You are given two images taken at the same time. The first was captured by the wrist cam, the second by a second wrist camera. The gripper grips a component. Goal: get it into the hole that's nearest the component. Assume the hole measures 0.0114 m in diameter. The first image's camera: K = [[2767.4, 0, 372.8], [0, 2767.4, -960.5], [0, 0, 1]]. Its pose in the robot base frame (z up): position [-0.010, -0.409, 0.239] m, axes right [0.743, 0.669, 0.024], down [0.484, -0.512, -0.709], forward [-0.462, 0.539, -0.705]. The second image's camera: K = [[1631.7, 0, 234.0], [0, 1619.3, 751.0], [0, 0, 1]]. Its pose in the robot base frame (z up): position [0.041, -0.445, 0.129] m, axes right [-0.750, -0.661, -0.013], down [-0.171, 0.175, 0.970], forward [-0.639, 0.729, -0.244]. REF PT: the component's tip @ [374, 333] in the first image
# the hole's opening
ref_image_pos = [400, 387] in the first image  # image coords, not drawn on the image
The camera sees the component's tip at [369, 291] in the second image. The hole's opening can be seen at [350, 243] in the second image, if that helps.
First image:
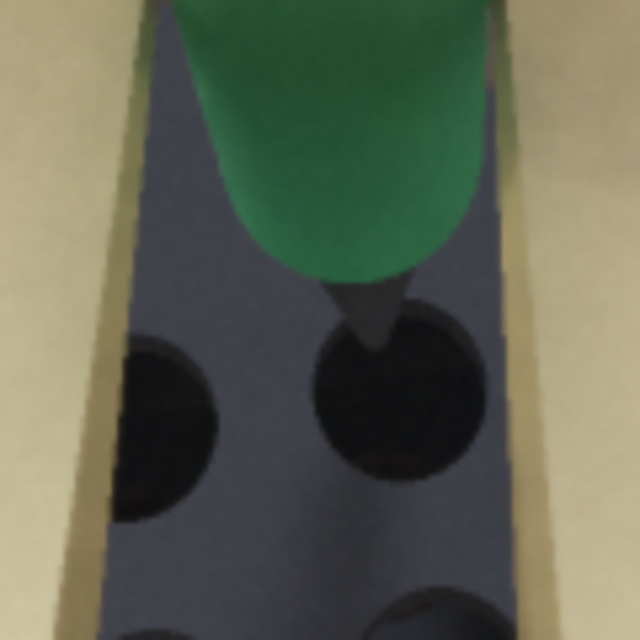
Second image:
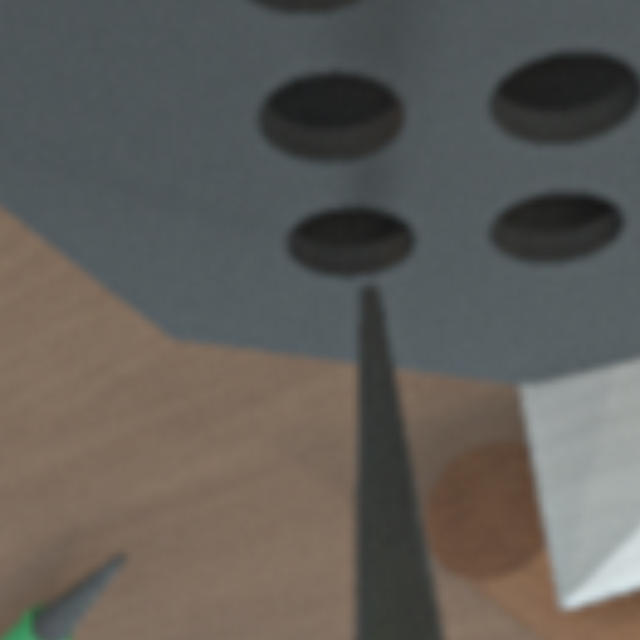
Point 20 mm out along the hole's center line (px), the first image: [410, 264]
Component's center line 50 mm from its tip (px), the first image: [353, 156]
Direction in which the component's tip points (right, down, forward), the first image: [0.02, 0.56, 0.83]
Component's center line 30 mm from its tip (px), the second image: [394, 584]
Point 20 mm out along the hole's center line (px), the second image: [351, 455]
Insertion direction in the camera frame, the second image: [0.01, -0.97, 0.24]
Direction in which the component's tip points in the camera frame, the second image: [-0.03, -0.90, 0.43]
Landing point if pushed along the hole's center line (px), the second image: [369, 256]
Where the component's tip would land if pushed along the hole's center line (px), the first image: [372, 353]
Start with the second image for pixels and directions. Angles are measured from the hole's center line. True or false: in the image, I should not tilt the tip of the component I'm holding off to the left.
True
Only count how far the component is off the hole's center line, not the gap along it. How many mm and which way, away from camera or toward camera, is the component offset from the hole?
2 mm away from the camera.
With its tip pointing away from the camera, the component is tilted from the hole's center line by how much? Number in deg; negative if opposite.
11
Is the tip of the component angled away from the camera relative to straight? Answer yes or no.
yes
